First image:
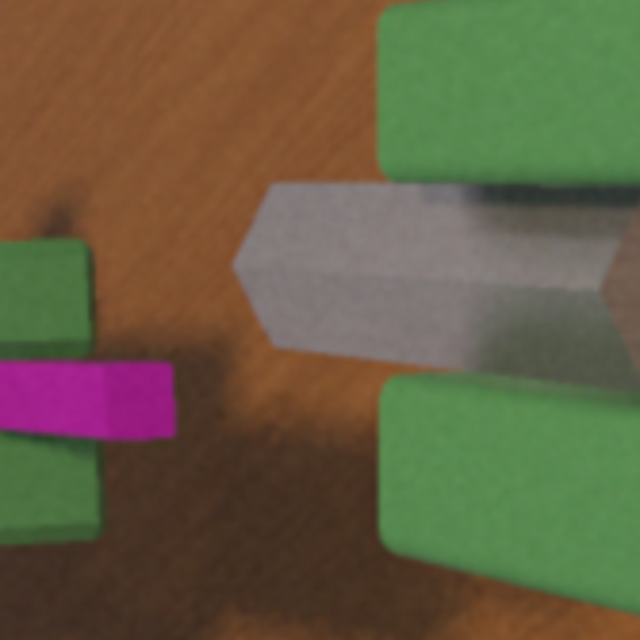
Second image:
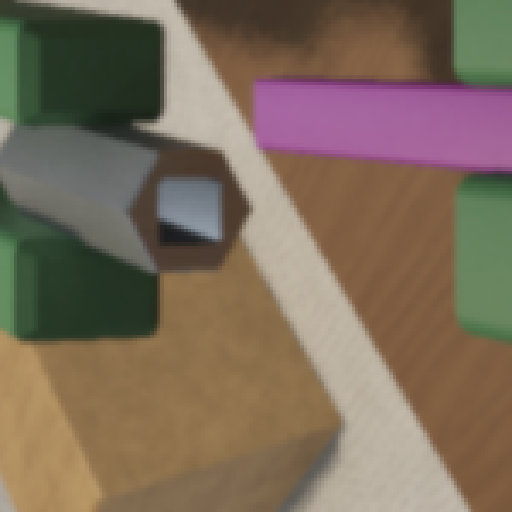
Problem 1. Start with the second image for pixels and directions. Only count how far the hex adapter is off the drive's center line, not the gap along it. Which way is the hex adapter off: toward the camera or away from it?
Away from the camera, 4.6 mm.

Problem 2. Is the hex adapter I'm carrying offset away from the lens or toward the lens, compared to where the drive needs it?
It's offset away from the lens.

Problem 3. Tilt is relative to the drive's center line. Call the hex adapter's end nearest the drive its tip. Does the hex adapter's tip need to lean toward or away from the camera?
It needs to lean away from the camera.

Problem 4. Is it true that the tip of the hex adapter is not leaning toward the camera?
No

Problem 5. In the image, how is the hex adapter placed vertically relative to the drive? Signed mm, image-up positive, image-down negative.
-10.4 mm

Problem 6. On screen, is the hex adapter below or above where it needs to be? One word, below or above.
below

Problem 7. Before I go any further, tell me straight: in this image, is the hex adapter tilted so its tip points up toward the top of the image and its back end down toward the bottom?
No
